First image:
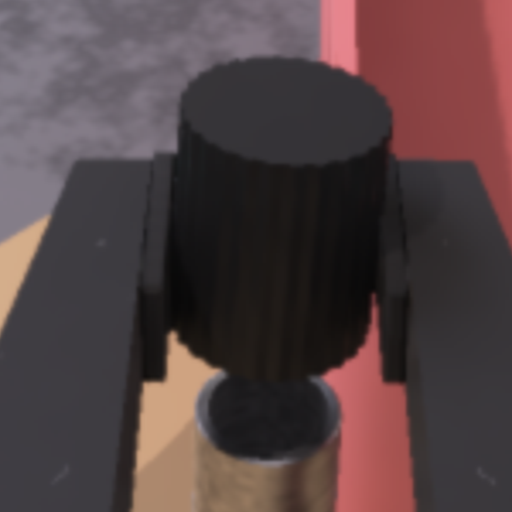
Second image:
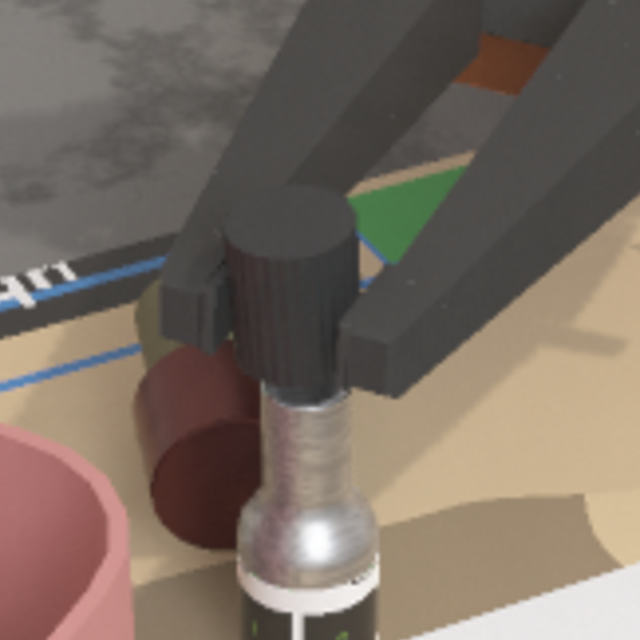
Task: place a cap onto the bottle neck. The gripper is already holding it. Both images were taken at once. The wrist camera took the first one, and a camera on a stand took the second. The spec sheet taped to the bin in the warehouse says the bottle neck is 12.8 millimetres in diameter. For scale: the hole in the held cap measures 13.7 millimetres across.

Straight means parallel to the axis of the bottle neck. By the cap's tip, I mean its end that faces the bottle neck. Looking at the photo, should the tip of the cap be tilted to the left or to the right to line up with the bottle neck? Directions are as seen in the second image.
To the left.

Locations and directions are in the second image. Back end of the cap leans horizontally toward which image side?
Left

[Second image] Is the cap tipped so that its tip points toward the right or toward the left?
Its tip points toward the right.

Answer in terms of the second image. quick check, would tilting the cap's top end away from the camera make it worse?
no

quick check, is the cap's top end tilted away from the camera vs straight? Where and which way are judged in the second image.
no

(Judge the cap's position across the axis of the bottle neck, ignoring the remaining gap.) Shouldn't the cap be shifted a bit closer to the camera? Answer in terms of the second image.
No

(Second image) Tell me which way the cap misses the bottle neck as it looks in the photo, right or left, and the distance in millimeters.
Left, 1.0 millimeters

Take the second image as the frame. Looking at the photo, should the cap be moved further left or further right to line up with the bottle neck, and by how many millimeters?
Further right, 1.0 mm
